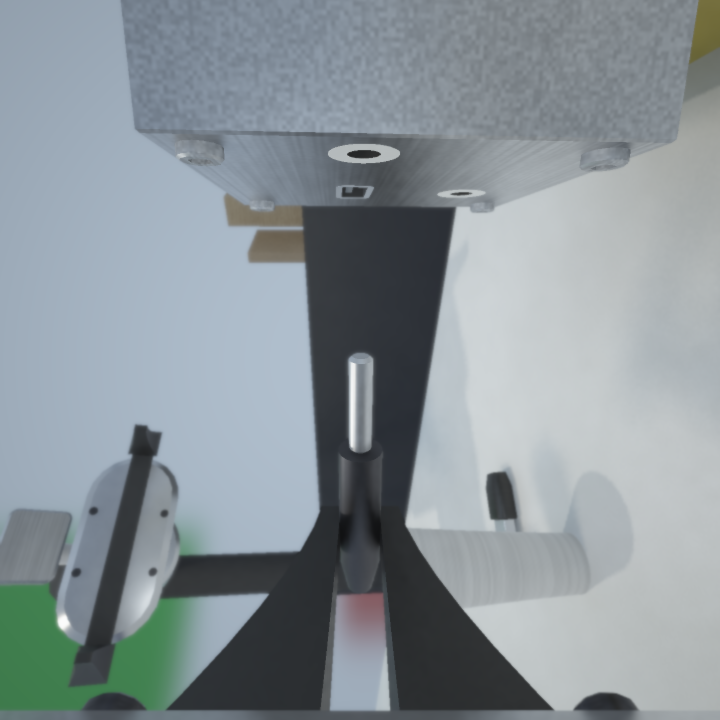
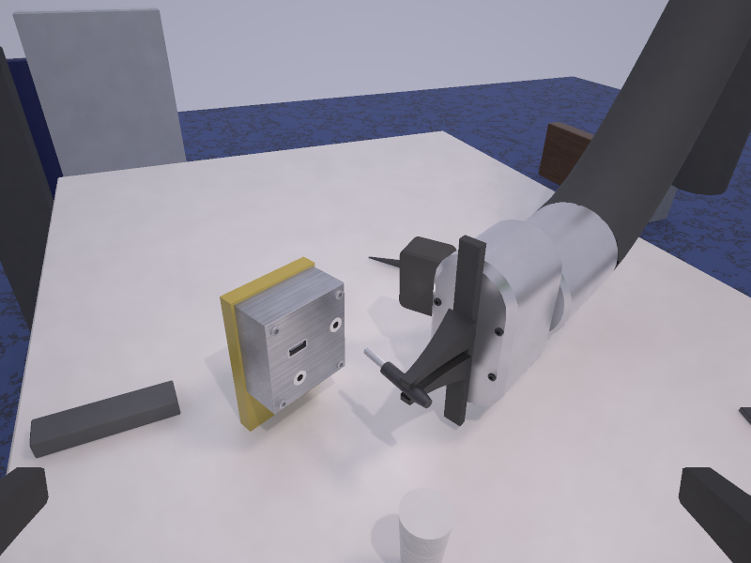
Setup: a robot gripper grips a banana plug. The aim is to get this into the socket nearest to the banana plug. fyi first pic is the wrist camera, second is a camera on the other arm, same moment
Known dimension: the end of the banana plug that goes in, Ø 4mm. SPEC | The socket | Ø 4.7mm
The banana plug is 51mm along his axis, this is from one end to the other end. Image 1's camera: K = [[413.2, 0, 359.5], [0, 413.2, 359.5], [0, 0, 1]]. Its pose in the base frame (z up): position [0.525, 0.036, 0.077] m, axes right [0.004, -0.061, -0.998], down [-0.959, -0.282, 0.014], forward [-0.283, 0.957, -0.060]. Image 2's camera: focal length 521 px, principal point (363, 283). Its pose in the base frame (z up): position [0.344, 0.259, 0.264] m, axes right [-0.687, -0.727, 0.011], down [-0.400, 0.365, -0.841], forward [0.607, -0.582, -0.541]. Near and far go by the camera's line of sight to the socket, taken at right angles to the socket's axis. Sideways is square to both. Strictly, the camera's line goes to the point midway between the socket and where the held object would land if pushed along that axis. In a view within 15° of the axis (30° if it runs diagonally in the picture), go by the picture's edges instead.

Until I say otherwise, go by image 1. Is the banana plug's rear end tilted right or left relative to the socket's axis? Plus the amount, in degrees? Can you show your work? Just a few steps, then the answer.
Tip at (360, 355)
50 mm back along its center line: (359, 578)
If it were straight, that would be at (360, 612)
The difference has a component of 1.1 px left
At about 5.01 px/mm, that's 1.1 / 5.01 = 0.2 mm
Its rear end leans asin(0.2 / 50) = 0° that way
So: 0°
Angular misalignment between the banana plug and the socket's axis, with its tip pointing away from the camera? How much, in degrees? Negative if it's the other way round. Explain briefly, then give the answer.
Tip at (360, 355)
50 mm back along its center line: (359, 578)
If it were straight, that would be at (360, 612)
The difference has a component of 31.6 px away from the camera
At about 3.88 px/mm, that's 31.6 / 3.88 = 8.1 mm
Its rear end leans asin(8.1 / 50) = 9° that way, so its tip points towards the camera
So: -9
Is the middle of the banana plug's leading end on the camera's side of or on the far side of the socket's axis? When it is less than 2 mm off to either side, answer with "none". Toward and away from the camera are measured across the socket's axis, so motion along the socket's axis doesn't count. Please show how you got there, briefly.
Image 1: tip at (360, 355), socket at (364, 154)
Image 2: tip at (365, 350), socket at (335, 324)
Let g be the gap along the axis, d the offset away from image 1's camera, and s the offset to the right in image 1
s ≈ -0.4 mm
In image 1 it looks 29.5 mm out along the axis: 0.97 g + 0.24 d = 29.5
In image 2 it looks 3.6 mm across the axis (down is positive): 0.78 d + 0.62 s = 3.6
Solving: g = 29.2 mm, d = 4.9 mm
So: Far side
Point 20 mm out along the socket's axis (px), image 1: (363, 301)
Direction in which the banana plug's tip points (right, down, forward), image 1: [0.00, -0.93, -0.38]
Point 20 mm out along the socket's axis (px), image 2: (359, 339)
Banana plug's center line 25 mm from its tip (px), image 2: (394, 374)
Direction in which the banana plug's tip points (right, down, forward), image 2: [-0.61, -0.44, 0.66]
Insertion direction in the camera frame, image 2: [-0.73, -0.38, 0.57]
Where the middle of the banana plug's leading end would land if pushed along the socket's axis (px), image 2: (329, 328)
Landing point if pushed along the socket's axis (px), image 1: (360, 163)
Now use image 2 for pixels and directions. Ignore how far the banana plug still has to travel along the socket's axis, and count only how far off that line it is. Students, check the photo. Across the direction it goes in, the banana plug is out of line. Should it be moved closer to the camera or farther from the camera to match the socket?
Farther
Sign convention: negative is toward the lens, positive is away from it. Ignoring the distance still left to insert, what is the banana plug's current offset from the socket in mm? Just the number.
-3.4
